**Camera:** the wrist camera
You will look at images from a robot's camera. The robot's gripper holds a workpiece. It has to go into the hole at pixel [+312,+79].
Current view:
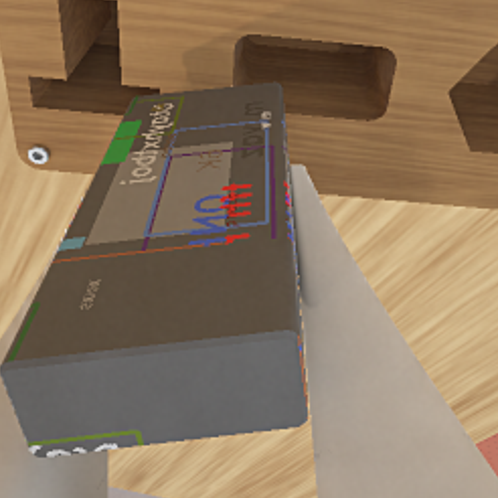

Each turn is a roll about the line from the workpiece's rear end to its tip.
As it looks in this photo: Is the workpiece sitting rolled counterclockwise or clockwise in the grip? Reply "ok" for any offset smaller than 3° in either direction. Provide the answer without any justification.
ok
